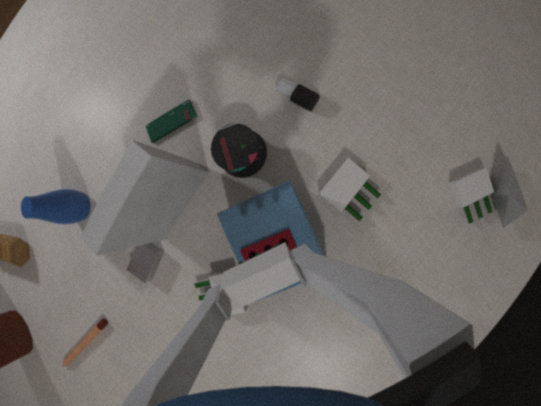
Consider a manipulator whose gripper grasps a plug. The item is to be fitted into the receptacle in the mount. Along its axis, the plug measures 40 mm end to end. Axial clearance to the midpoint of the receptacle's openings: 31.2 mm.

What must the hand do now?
Tilt the plug's back end 10.0° to the left and 10.0° toward the top of the picture, pivoting on its leading end. Turn it 2.1° clockwise, as seen from its back end. Move the plug 0.7 mm to the right and 0.7 mm toward the bottom of the picture. Then guide it straight in.
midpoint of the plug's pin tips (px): [259, 256]
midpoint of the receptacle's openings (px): [267, 249]
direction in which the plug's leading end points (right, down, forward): [-0.03, -0.19, 0.98]
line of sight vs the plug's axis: 20.5°
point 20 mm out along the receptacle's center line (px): [263, 254]
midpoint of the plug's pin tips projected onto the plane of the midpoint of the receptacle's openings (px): [266, 248]
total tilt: 14.2°
